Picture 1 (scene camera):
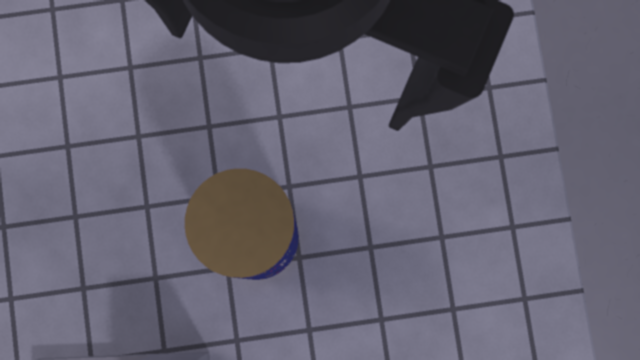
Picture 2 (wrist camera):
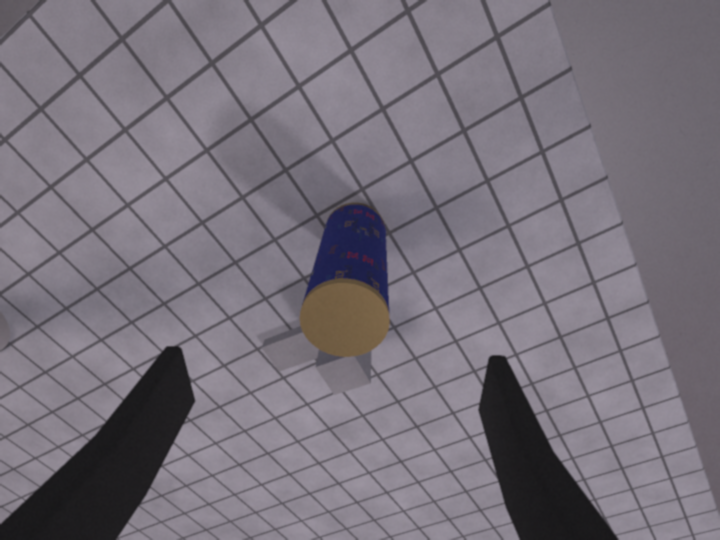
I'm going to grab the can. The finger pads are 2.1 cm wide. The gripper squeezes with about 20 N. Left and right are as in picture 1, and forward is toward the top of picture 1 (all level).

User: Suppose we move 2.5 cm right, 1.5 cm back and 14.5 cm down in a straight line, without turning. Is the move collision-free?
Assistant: Yes
